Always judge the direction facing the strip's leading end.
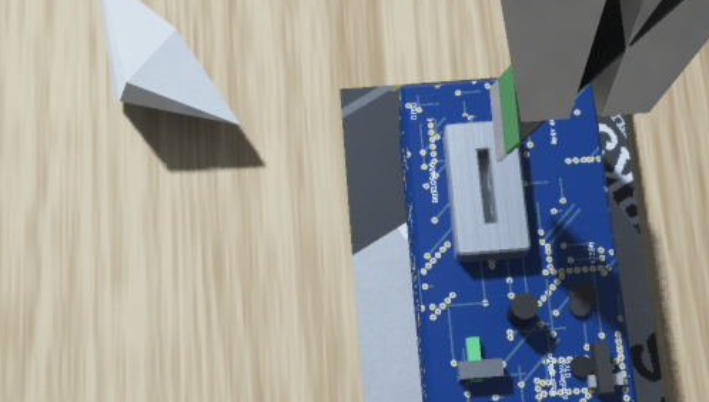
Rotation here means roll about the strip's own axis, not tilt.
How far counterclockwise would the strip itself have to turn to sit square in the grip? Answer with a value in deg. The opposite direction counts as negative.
-1

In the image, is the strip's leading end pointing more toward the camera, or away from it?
away
